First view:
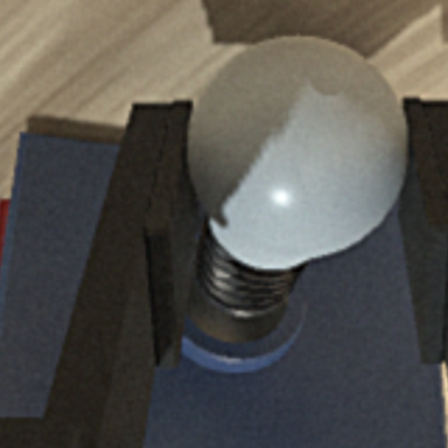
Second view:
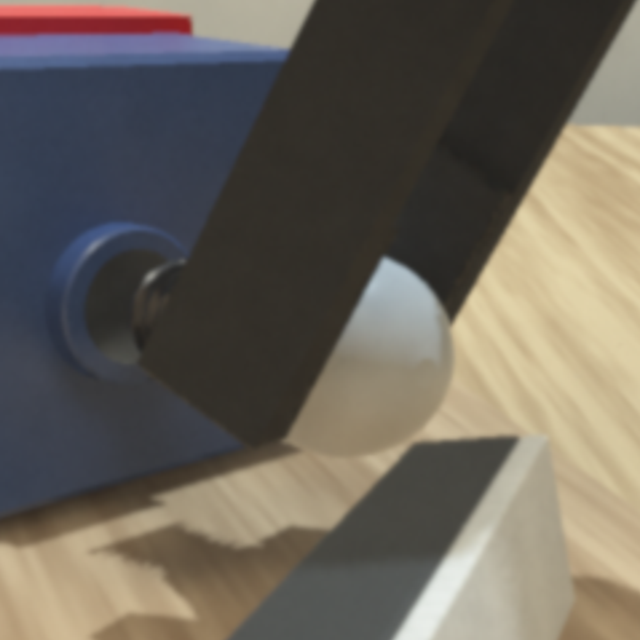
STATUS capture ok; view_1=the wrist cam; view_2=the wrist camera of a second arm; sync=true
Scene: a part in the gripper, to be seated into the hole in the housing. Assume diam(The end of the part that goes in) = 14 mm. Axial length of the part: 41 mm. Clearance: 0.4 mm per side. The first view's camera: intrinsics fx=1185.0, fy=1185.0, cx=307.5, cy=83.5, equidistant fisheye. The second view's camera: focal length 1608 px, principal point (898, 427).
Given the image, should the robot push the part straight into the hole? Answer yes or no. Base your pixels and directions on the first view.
Yes. It's lined up and straight, so guide it straight in.
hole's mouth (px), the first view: (234, 293)
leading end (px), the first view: (242, 271)
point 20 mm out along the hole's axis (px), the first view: (268, 218)
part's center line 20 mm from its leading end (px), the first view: (278, 191)
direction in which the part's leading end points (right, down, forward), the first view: [-0.25, 0.59, 0.77]
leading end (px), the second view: (173, 313)
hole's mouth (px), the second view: (136, 306)
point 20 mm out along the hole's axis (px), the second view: (249, 333)
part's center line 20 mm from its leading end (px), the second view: (289, 341)
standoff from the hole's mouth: 6.4 mm
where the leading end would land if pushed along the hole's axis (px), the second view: (138, 304)
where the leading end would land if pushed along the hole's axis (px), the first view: (232, 294)
